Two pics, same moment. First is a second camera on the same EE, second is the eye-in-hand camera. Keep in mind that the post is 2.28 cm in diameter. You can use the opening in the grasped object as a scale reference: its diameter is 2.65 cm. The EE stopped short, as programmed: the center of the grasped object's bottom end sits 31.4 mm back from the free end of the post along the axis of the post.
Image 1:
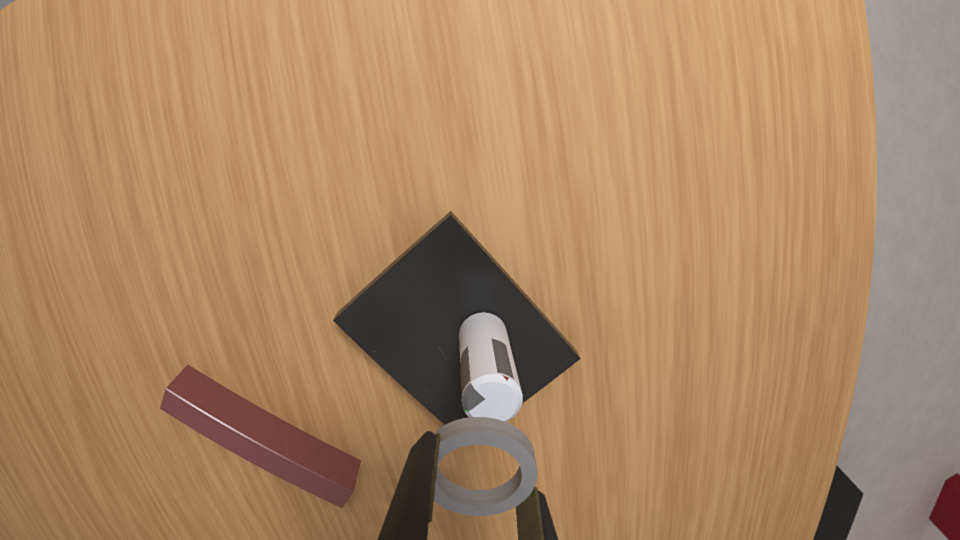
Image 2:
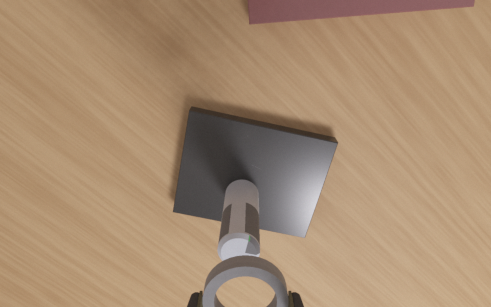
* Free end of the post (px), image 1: (492,403)
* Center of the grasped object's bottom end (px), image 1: (478,460)
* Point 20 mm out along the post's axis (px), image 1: (497,434)
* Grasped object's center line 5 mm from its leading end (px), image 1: (478,471)
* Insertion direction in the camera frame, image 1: [-0.05, -0.30, 0.95]
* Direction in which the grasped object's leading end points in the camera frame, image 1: [0.00, -0.34, 0.94]
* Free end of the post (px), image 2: (238,252)
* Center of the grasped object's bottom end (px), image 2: (245,289)
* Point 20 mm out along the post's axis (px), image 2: (237,280)
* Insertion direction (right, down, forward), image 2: [0.02, -0.39, 0.92]
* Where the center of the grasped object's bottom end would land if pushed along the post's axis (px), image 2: (246,244)
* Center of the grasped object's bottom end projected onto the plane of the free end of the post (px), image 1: (474,408)

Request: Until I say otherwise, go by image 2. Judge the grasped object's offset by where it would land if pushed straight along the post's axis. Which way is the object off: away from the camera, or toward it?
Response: toward

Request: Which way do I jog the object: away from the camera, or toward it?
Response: away

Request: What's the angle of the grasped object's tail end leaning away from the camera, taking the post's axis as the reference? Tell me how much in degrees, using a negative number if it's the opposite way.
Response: -4

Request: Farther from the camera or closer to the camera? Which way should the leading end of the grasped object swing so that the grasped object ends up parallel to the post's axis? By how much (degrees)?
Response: Closer, 4 deg
